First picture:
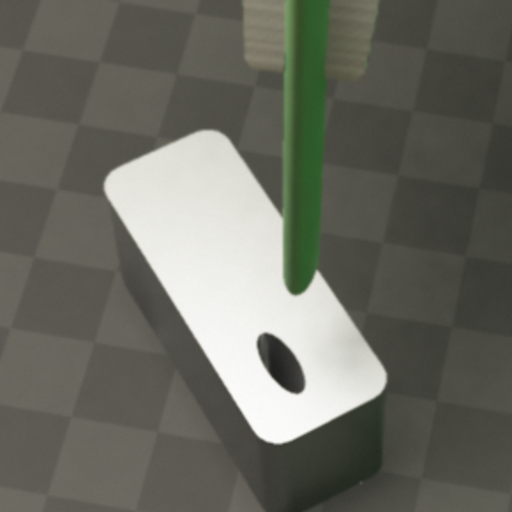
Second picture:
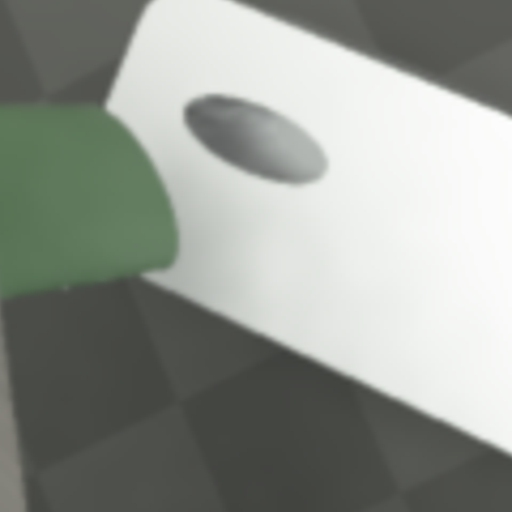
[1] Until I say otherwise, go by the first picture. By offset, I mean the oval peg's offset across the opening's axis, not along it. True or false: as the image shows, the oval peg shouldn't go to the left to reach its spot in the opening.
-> False

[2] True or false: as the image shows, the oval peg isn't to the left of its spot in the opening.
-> True

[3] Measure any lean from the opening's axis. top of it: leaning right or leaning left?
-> right

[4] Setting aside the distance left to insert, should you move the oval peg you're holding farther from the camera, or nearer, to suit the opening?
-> Nearer

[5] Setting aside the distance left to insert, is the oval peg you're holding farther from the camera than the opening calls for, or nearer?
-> Farther

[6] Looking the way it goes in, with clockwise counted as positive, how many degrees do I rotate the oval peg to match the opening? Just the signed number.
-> -37.1

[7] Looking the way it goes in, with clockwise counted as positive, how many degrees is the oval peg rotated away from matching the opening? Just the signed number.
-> +37.1
